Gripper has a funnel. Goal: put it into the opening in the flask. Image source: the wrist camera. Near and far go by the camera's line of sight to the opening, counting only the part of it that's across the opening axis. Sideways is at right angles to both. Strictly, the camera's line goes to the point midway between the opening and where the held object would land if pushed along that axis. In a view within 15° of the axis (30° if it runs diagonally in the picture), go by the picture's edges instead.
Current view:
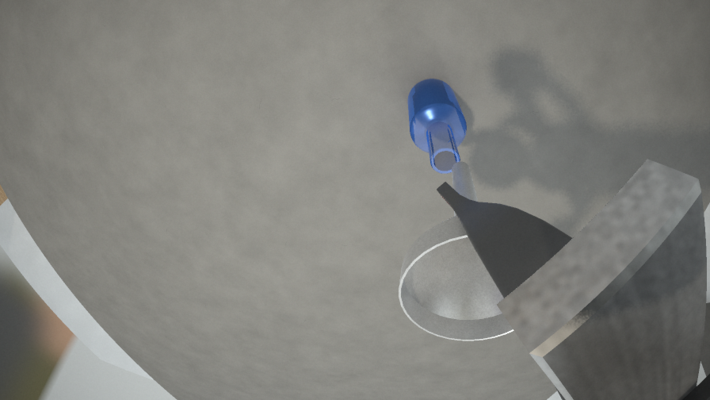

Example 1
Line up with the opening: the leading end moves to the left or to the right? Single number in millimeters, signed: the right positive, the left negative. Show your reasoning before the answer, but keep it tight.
Leading end at (460, 169), opening at (445, 161)
Gap along the axis ≈ 16.3 mm
Pushed straight in, it lands at (456, 154)
Its miss has a component of 12.5 px to the right
Scale that way ≈ 1.66 px/mm
Offset = 12.5 / 1.66 = 7.5 mm
Answer: -7.5
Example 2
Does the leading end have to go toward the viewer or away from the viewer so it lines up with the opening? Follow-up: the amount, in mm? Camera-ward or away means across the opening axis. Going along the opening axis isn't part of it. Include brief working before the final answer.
Leading end at (460, 169), opening at (445, 161)
Gap along the axis ≈ 16.3 mm
Pushed straight in, it lands at (456, 154)
Its miss has a component of 3.8 px toward the viewer
Scale that way ≈ 1.43 px/mm
Offset = 3.8 / 1.43 = 2.7 mm
Answer: 2.7 mm away
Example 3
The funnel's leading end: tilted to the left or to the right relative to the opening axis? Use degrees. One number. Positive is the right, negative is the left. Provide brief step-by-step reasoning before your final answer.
Leading end at (460, 169)
50 mm back along its center line: (468, 223)
If it were straight, that would be at (475, 231)
The difference has a component of 5.3 px to the left
At about 2.26 px/mm, that's 5.3 / 2.26 = 2.3 mm
Its rear end leans asin(2.3 / 50) = 3° that way, so its leading end points to the right
Answer: 3
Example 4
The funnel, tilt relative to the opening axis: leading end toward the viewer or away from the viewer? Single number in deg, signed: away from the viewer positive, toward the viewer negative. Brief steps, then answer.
If it were straight, the funnel would be seen about 34° from end-on
It's seen about 28° from end-on
Its rear end leans 34 - 28 = 6° toward the viewer, so its leading end points away from the viewer
Answer: 6
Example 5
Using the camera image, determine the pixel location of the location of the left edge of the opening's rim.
(434, 163)
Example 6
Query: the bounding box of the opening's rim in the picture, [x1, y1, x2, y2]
[433, 150, 456, 171]
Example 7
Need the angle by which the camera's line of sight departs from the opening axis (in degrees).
32
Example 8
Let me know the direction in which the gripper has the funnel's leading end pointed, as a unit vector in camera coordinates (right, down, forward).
[0.21, -0.54, 0.82]
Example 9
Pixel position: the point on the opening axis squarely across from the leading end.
(448, 176)
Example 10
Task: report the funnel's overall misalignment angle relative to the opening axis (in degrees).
7
